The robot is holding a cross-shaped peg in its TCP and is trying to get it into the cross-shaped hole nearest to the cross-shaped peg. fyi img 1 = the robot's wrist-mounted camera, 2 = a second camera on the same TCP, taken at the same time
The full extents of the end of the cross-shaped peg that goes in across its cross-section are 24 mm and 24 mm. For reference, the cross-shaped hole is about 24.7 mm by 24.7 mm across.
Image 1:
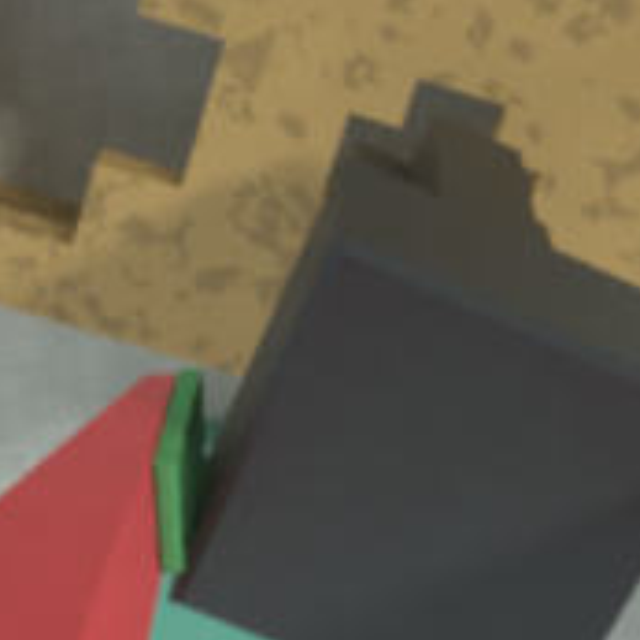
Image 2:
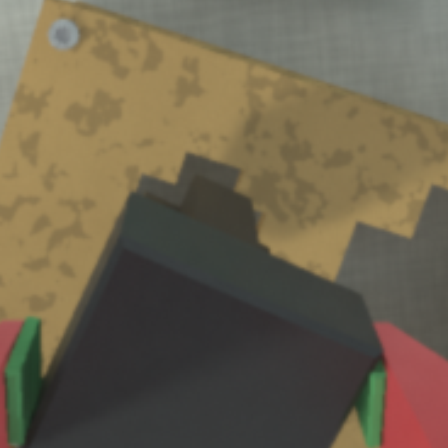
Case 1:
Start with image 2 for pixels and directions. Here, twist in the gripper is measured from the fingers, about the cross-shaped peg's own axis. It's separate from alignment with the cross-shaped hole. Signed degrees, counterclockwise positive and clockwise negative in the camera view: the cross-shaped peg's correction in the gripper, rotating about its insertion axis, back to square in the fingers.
25°
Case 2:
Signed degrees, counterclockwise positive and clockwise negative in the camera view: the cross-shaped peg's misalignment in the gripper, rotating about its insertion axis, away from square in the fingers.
-25°
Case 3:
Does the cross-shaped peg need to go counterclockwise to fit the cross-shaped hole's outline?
Yes
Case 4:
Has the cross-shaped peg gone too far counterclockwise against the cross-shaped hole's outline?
No
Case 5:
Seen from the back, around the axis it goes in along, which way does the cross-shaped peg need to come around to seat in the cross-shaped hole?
Counterclockwise
